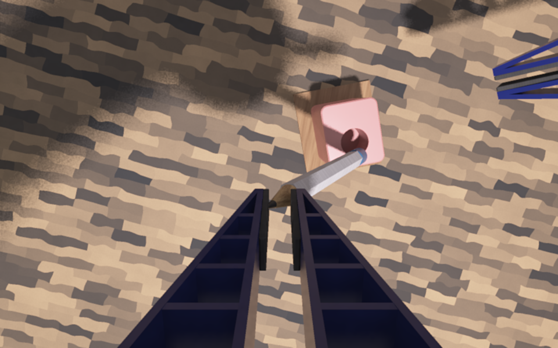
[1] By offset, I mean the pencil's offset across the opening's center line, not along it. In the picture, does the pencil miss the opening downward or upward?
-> It misses downward in the picture.
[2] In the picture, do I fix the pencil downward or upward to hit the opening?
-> Fix it upward in the picture.
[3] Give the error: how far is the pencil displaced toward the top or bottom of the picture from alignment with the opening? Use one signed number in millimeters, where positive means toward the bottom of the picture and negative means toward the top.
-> +7.7 mm
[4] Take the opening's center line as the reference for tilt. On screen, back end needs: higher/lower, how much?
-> Higher, 1.7°
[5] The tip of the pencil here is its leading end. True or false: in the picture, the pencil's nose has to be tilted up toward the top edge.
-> False
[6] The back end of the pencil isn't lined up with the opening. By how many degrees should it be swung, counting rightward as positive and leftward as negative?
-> +27.5°
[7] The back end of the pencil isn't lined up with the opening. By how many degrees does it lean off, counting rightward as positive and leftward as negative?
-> -27.5°
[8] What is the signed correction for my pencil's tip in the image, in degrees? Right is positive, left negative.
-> -27.5°
